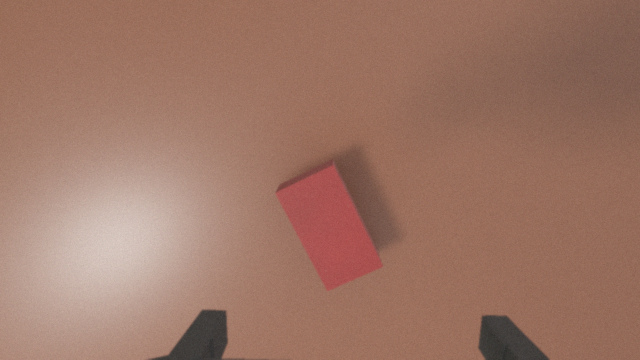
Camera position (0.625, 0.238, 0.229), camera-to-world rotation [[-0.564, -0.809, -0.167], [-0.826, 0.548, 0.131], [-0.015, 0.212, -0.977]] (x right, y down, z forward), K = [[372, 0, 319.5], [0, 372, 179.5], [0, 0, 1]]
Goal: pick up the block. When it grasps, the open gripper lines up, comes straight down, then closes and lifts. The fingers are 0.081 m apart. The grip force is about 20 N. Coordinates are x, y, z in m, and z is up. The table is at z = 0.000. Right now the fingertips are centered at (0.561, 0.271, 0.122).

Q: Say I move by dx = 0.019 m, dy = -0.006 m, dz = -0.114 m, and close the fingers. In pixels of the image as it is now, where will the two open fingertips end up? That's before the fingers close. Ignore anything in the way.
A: (263, 187) and (396, 189)

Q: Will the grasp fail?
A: No

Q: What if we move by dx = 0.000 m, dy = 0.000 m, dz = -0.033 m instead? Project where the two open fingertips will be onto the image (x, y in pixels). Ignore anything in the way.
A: (248, 277) and (446, 281)

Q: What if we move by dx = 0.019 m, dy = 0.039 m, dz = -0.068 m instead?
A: (178, 255) and (338, 258)

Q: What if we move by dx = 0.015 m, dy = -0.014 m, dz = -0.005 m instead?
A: (237, 260) and (487, 265)

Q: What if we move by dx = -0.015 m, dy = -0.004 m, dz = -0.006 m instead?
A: (267, 341) and (504, 346)

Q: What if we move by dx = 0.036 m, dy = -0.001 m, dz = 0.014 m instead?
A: (137, 255) and (438, 261)

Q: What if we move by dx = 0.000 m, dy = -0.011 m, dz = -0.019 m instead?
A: (263, 281) and (483, 285)

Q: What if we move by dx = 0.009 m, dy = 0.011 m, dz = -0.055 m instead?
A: (228, 253) and (401, 256)
